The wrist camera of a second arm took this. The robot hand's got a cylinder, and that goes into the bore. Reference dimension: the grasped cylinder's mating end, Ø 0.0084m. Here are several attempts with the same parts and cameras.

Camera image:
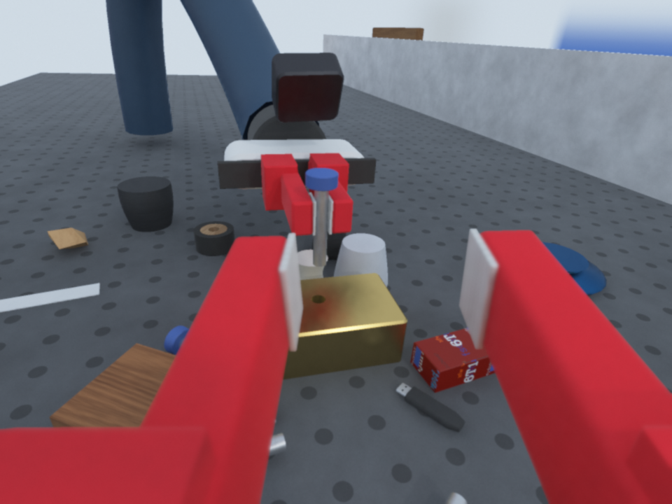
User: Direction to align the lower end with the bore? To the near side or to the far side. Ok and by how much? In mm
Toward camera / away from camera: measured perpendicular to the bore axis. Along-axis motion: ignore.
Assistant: 0 mm

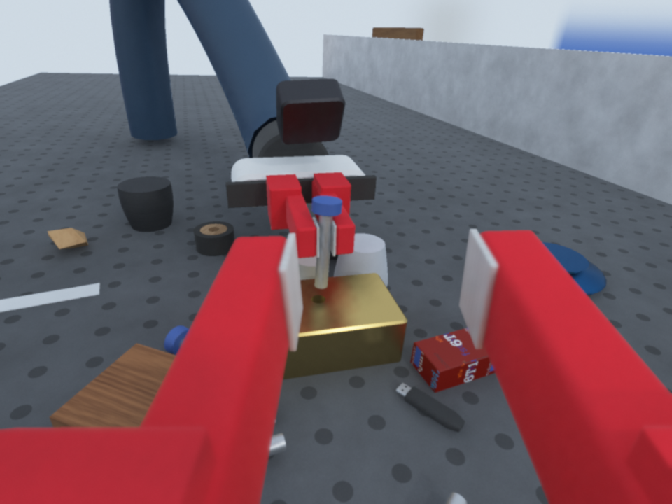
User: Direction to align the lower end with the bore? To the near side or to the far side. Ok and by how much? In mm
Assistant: Near side, 5 mm

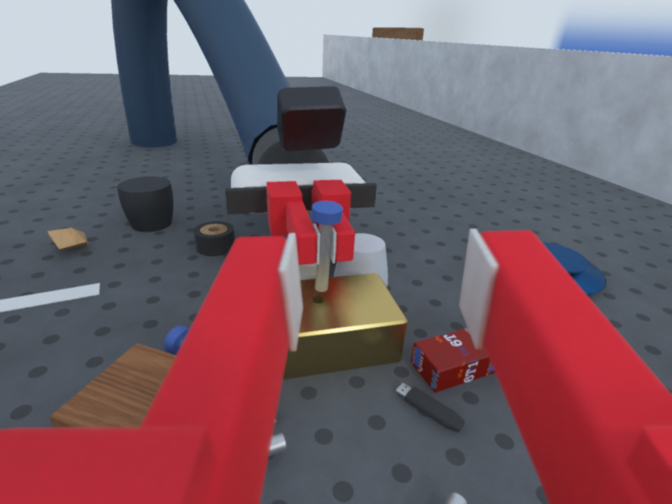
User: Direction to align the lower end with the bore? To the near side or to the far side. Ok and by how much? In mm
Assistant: Near side, 5 mm

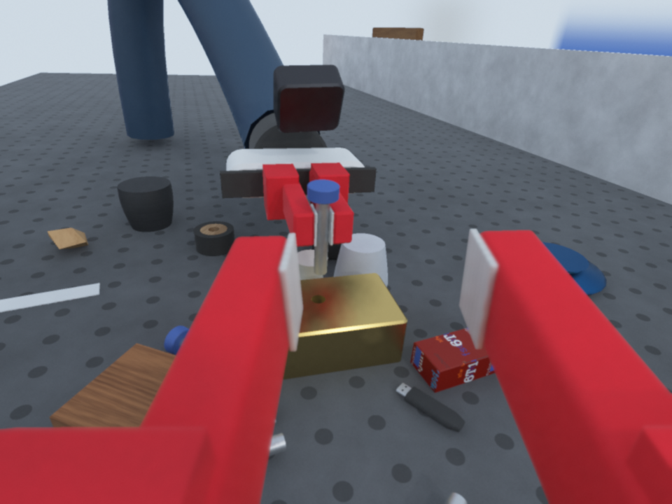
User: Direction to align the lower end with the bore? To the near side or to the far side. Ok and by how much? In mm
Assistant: Near side, 2 mm

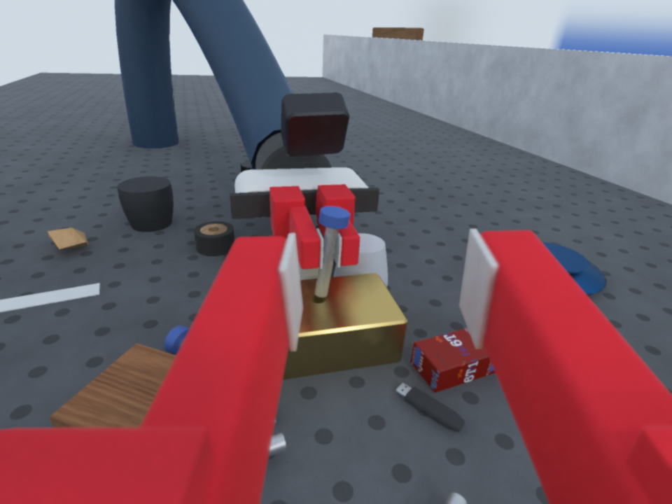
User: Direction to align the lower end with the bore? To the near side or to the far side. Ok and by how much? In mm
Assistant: Near side, 3 mm

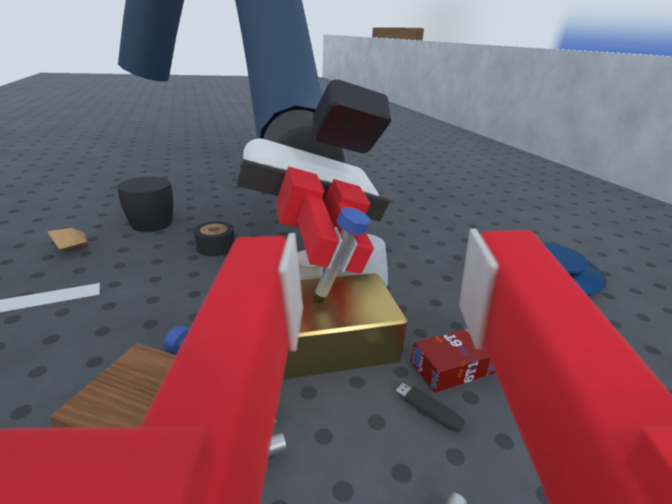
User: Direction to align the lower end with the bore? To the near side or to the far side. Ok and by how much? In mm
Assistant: Far side, 3 mm

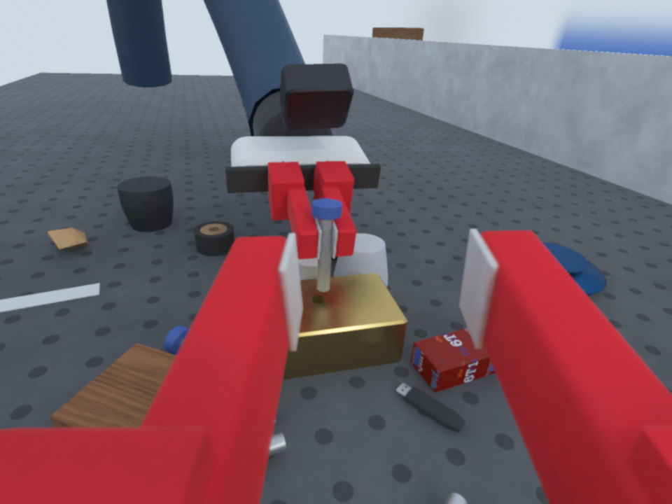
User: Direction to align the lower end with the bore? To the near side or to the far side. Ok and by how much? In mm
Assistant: Near side, 3 mm

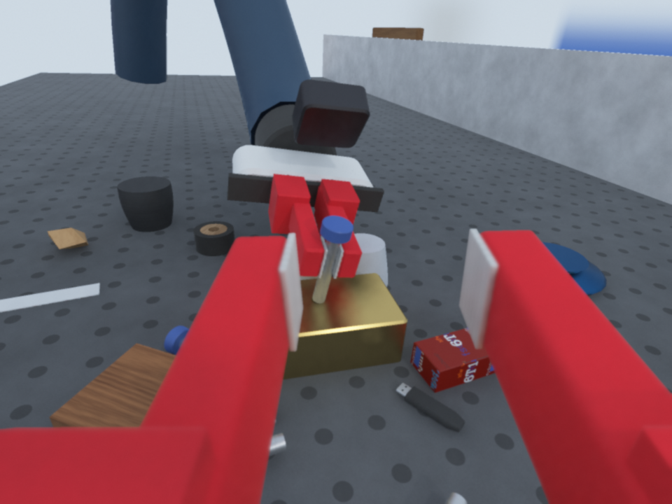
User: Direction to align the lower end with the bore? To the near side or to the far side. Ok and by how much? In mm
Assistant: Far side, 2 mm
